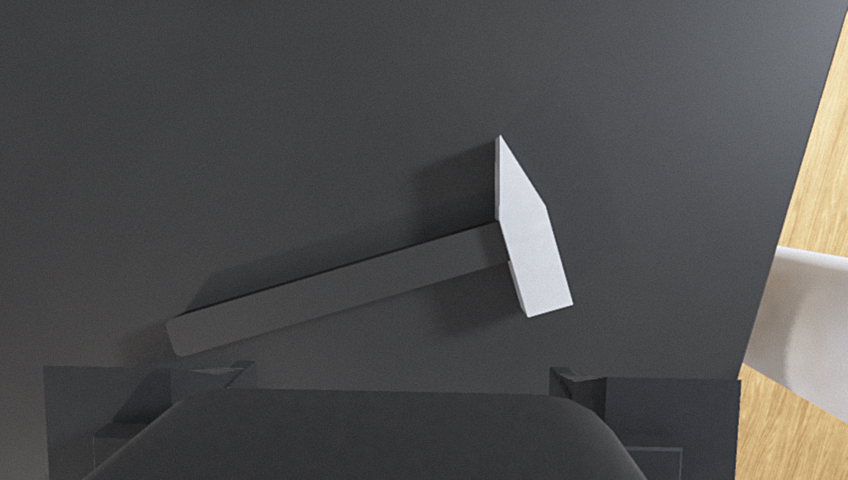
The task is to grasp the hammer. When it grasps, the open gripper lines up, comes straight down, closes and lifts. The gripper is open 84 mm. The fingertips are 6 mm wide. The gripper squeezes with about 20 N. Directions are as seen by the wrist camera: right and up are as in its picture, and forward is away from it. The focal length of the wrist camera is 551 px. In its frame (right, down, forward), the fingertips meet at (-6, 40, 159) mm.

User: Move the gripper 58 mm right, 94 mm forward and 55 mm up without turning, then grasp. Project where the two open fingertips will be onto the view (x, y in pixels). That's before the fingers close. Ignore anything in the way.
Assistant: (445, 206) and (630, 208)

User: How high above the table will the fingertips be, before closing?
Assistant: 14 mm

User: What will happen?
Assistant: It's held firmly, and lifts cleanly.

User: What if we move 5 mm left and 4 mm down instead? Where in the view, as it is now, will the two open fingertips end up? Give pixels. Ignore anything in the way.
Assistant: (241, 389) and (532, 395)

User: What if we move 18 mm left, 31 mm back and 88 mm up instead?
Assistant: (141, 31) and (501, 32)

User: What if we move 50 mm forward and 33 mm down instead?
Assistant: (297, 429) and (518, 434)

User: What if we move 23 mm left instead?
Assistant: (176, 375) and (466, 381)
